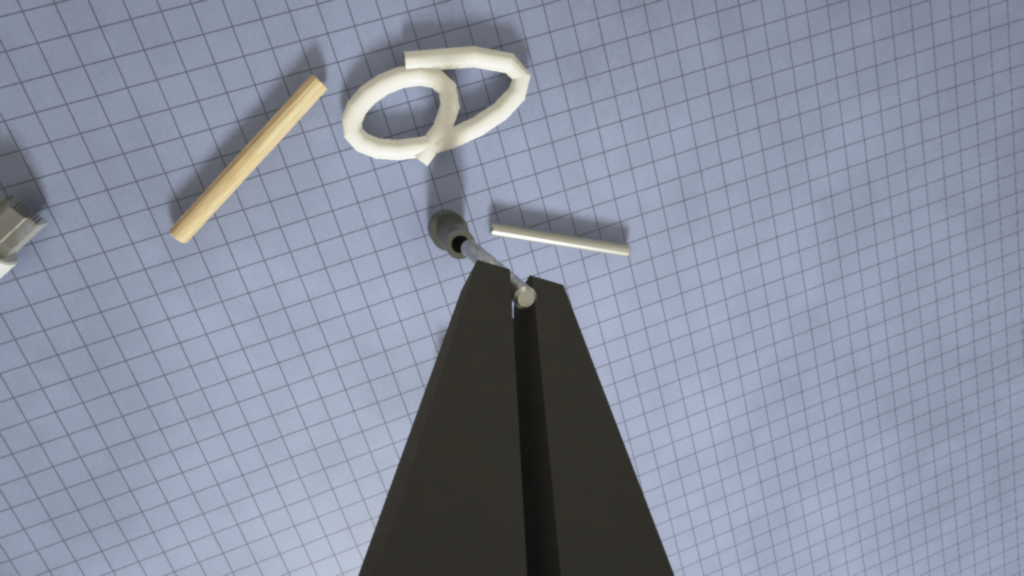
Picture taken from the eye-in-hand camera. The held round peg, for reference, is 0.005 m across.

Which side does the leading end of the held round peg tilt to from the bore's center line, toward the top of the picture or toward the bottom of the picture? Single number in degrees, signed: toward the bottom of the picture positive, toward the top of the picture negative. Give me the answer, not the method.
-2

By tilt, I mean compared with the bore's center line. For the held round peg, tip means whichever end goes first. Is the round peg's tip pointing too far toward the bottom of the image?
No

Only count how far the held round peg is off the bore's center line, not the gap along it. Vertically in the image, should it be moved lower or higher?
Lower

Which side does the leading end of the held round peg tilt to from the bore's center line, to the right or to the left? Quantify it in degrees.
Left, 4°
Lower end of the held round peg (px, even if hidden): [469, 247]
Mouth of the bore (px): [460, 244]
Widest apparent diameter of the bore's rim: 18 px
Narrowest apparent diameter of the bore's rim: 18 px
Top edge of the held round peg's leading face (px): [468, 241]
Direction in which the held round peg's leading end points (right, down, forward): [-0.28, -0.25, 0.93]

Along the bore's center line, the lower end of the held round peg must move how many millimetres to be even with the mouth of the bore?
Hard to tell from nearly end-on: about 0 to 17 mm. A side view would settle it.
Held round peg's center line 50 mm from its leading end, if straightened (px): [505, 287]
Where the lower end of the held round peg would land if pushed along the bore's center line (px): [463, 241]
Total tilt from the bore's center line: 4°
